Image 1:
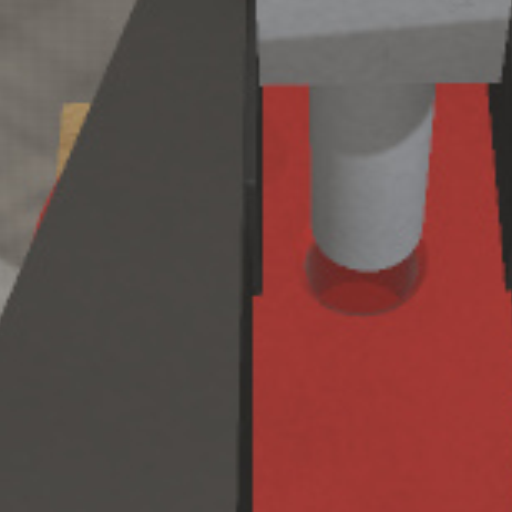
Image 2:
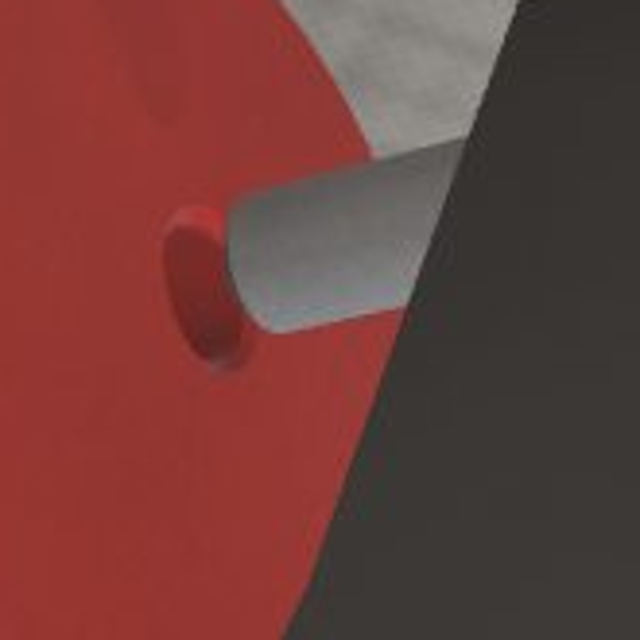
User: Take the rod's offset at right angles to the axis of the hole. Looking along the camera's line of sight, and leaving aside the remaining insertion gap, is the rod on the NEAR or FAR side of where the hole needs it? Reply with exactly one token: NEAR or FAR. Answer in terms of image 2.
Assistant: FAR
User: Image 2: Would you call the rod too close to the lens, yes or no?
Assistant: No
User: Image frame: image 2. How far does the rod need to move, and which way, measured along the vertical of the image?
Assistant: 0.7 mm toward the bottom
